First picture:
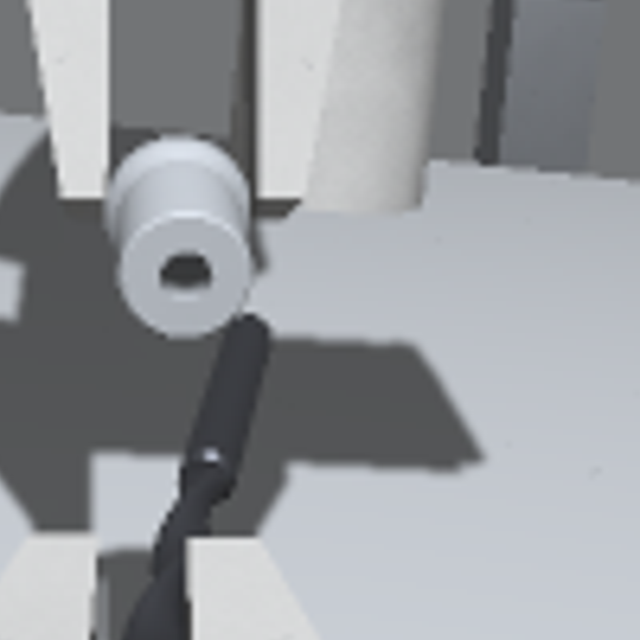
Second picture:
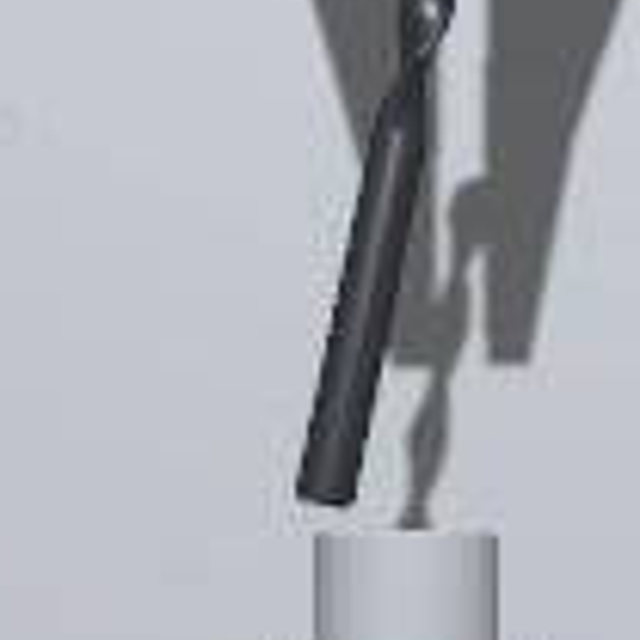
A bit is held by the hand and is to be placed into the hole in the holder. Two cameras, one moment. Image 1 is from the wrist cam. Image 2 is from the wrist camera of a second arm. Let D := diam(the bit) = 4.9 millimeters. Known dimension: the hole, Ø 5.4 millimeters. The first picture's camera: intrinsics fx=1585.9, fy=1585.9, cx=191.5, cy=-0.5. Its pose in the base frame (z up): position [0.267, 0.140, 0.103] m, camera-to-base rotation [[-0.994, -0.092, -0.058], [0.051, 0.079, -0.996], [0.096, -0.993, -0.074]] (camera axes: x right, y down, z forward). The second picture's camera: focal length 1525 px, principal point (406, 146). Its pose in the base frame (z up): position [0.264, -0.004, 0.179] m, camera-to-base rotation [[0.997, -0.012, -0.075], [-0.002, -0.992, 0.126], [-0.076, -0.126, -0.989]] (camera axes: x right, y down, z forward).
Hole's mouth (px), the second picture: (405, 530)
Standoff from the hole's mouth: 2 mm
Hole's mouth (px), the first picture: (186, 277)
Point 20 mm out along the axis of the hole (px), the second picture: (404, 268)
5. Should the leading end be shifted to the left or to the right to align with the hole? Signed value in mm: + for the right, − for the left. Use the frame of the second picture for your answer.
6
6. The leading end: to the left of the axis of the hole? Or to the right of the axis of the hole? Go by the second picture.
Left
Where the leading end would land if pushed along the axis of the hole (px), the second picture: (322, 530)
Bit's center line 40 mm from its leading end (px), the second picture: (421, 32)
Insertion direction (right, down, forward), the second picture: [0.00, 0.97, -0.24]
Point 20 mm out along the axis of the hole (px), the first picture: (196, 358)
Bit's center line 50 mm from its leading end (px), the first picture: (168, 608)
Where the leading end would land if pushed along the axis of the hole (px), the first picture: (248, 327)
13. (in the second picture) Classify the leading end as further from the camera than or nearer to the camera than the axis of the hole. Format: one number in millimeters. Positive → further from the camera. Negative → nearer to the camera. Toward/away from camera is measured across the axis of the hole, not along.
6
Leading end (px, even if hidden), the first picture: (249, 334)
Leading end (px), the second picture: (322, 505)
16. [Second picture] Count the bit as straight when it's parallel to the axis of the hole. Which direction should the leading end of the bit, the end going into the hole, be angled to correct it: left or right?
right
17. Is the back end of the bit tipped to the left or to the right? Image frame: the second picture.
right
